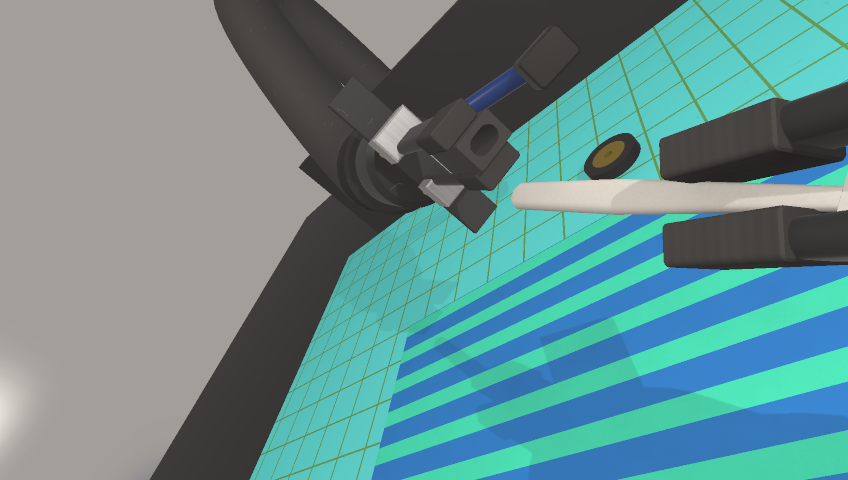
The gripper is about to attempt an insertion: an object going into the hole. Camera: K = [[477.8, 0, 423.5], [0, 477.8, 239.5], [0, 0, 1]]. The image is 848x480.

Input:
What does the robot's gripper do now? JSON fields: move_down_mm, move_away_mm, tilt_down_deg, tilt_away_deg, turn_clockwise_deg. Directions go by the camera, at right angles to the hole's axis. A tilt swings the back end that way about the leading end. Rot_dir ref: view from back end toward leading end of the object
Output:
{"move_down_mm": -22.3, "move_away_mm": -7.0, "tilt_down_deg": 0, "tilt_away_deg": -6, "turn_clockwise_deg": 23}
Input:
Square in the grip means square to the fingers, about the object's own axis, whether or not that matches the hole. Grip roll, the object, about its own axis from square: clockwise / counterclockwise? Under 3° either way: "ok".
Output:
Clockwise
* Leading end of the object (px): [515, 195]
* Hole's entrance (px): [484, 140]
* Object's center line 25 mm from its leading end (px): [556, 196]
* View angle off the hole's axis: 23°
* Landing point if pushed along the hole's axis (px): [505, 195]
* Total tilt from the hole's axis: 6°
